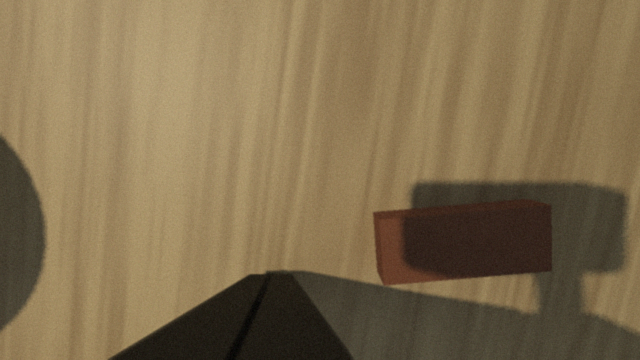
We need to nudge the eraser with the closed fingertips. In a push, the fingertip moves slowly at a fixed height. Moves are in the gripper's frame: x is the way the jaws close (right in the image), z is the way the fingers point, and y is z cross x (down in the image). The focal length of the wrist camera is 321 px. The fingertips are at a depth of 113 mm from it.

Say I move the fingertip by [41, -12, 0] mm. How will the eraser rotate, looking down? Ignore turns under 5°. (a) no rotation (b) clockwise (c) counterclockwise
a
